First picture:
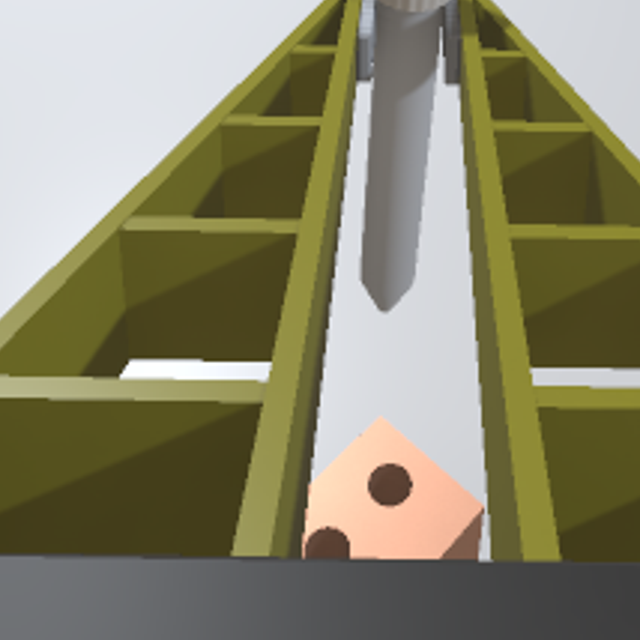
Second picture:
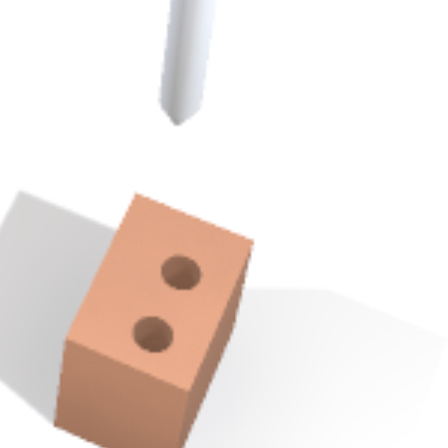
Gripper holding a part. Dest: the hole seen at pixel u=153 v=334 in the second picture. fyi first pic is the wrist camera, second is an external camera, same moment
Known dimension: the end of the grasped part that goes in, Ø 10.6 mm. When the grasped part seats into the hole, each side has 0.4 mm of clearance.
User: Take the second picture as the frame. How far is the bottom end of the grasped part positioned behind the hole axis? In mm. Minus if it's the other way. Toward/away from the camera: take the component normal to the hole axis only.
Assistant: 8.4

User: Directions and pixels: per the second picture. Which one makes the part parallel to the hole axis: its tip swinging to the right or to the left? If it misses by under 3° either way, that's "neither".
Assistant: neither

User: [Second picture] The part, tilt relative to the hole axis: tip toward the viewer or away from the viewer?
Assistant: Away

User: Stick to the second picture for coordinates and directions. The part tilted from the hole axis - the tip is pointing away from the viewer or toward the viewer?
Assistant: Away
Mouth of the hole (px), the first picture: [390, 484]
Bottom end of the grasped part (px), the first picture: [384, 307]
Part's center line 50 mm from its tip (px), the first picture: [400, 117]
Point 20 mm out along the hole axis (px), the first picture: [390, 443]
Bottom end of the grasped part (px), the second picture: [177, 121]
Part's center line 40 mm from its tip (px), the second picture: [189, 30]
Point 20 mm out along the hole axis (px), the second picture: [160, 295]
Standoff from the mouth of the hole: 86.8 mm
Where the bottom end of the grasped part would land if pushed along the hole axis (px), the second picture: [144, 305]
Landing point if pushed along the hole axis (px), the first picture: [384, 520]
